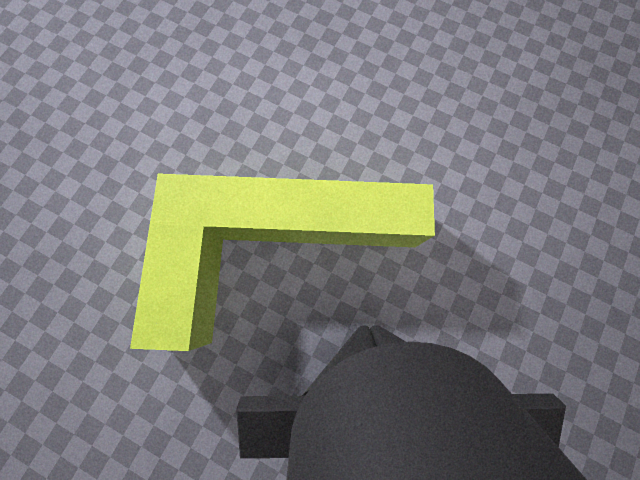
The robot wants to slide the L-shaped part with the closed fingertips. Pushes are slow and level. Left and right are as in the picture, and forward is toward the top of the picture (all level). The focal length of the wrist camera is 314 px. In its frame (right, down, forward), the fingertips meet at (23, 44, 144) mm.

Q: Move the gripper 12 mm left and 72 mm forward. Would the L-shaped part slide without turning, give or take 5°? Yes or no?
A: No

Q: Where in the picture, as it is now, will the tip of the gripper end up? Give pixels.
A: (341, 187)

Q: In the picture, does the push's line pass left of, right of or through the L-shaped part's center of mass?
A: Right of it
